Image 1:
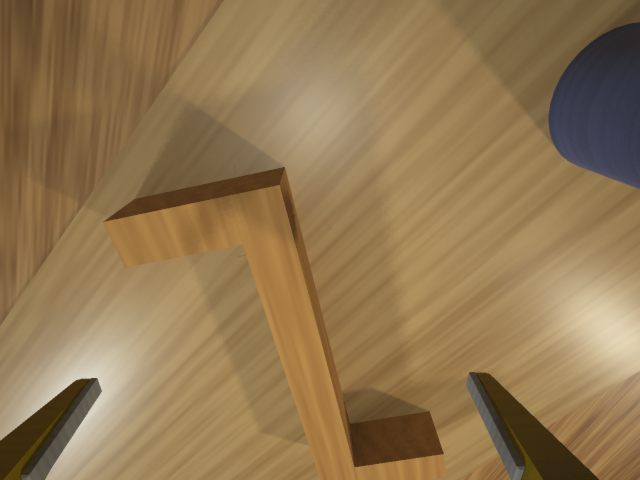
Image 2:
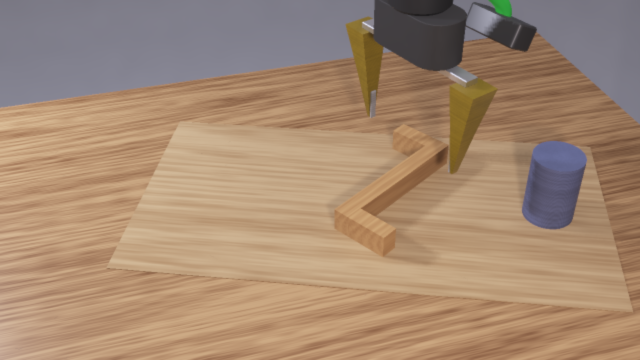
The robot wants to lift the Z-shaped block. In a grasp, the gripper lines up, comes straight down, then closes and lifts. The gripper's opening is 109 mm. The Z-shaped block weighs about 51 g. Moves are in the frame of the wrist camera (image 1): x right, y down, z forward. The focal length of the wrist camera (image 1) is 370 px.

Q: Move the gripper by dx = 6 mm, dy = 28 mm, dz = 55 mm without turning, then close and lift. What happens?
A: It's held firmly, and lifts cleanly.

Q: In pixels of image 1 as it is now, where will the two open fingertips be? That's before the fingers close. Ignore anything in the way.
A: (187, 398) and (431, 394)

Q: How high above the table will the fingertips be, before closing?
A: 9 mm

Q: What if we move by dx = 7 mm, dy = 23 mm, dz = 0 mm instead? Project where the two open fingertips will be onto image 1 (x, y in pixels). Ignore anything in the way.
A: (124, 461) and (490, 454)

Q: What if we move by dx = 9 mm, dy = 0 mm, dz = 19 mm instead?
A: (159, 362) and (471, 358)
